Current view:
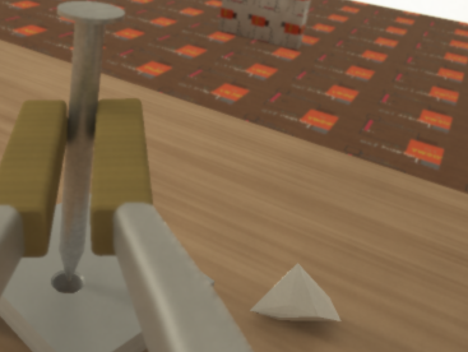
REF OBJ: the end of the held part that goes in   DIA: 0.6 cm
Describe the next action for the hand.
It's lined up and straight, so slide it straight in.
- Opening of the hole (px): x=67, y=281
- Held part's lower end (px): x=68, y=280
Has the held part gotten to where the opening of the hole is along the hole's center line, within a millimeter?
Yes
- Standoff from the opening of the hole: 0.2 mm
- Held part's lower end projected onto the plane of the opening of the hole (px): x=68, y=280
